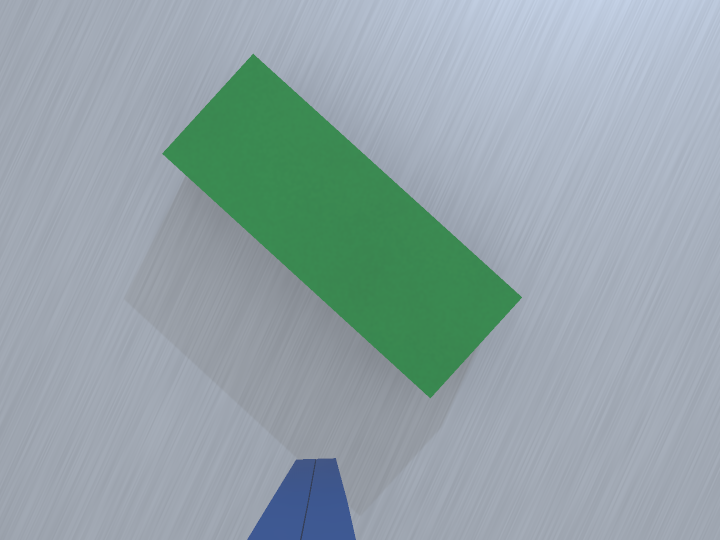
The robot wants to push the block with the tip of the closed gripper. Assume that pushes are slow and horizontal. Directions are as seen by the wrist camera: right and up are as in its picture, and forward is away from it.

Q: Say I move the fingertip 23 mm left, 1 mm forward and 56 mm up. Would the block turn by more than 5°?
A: Yes

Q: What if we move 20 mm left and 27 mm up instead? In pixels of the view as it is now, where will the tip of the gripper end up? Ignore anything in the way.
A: (201, 322)
